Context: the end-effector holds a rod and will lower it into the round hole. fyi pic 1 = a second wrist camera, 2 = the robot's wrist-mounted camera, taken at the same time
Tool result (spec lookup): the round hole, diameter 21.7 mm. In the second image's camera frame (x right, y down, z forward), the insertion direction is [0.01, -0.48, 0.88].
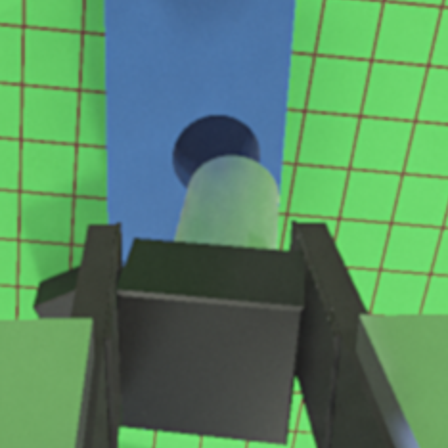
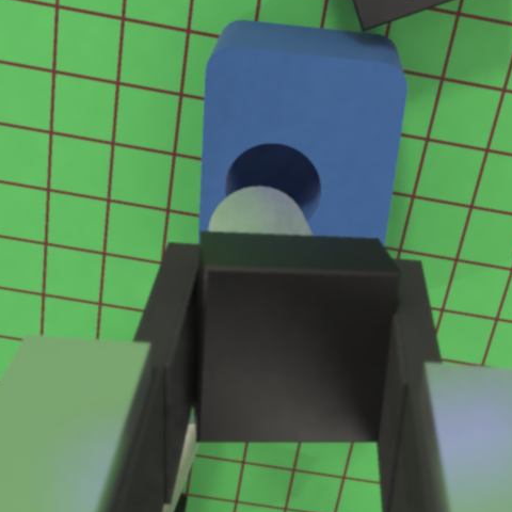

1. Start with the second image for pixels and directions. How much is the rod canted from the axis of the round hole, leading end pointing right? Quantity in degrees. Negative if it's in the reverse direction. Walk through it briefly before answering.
Leading end at (257, 234)
50 mm back along its center line: (289, 336)
If it were straight, that would be at (236, 365)
The difference has a component of 47.8 px right
At about 6.55 px/mm, that's 47.8 / 6.55 = 7.3 mm
Its rear end leans asin(7.3 / 50) = 8° that way, so its leading end points left
Answer: -8
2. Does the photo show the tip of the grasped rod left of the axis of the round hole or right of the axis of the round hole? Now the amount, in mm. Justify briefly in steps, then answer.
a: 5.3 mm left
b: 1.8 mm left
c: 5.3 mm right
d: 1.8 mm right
Leading end at (257, 234), round hole at (273, 189)
Gap along the axis ≈ 25.9 mm
Pushed straight in, it lands at (265, 188)
Its miss has a component of 8.1 px left
Scale that way ≈ 4.46 px/mm
Offset = 8.1 / 4.46 = 1.8 mm
Answer: b
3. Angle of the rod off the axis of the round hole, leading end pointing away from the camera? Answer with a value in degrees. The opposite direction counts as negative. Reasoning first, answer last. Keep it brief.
Leading end at (257, 234)
50 mm back along its center line: (289, 336)
If it were straight, that would be at (236, 365)
The difference has a component of 32.9 px toward the camera
At about 5.61 px/mm, that's 32.9 / 5.61 = 5.9 mm
Its rear end leans asin(5.9 / 50) = 7° that way, so its leading end points away from the camera
Answer: 7
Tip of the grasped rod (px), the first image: (232, 197)
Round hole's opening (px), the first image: (216, 157)
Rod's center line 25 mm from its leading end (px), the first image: (223, 259)
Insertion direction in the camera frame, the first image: [-0.01, -0.43, 0.90]
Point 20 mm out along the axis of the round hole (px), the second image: (268, 224)
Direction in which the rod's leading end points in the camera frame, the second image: [-0.16, -0.39, 0.91]
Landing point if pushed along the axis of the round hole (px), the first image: (223, 158)
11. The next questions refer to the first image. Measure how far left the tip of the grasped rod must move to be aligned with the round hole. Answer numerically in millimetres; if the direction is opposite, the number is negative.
1.7
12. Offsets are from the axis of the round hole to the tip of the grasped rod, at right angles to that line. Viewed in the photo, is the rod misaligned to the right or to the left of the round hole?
Right
